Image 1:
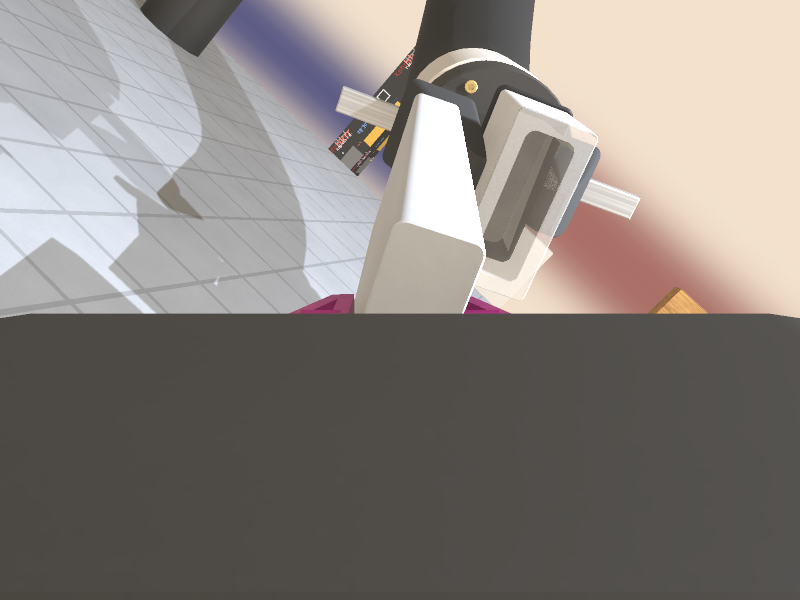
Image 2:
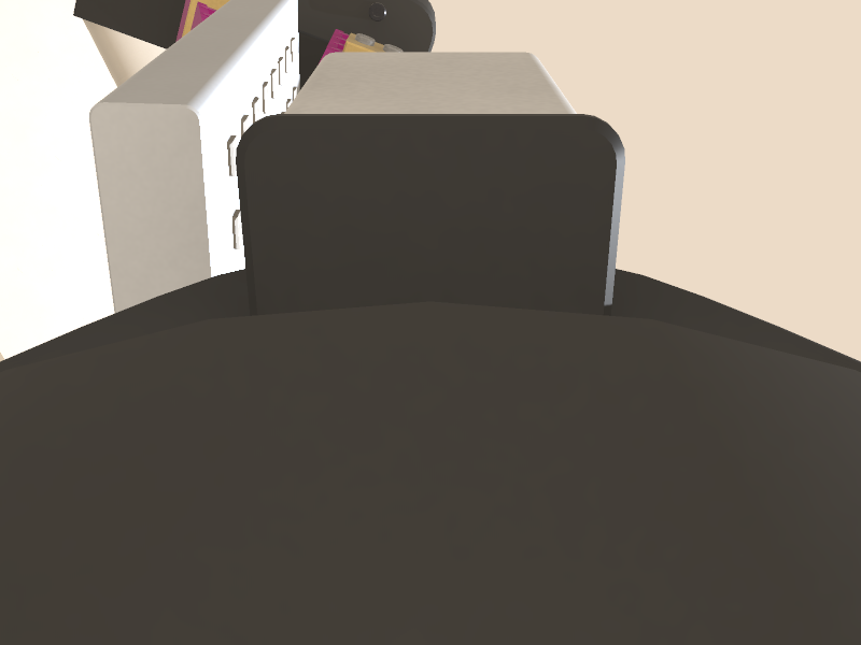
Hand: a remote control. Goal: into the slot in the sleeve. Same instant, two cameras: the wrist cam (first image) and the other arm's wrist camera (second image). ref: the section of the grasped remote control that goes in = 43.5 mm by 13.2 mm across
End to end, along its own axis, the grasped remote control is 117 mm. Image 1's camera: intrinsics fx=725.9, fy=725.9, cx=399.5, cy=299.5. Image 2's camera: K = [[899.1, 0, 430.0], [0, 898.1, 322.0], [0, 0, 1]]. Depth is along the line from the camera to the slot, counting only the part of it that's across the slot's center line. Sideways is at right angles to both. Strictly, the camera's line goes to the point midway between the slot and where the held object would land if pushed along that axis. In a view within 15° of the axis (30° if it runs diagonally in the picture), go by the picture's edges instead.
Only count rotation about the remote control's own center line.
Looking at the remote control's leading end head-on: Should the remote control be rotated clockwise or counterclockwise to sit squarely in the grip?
Clockwise
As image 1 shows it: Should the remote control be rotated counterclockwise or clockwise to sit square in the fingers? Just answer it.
Counterclockwise
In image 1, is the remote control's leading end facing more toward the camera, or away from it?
Away
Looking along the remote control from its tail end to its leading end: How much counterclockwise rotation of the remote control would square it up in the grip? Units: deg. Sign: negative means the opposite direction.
18
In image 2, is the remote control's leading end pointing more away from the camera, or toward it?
Toward
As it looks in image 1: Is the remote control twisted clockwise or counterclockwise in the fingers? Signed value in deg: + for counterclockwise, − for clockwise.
-18
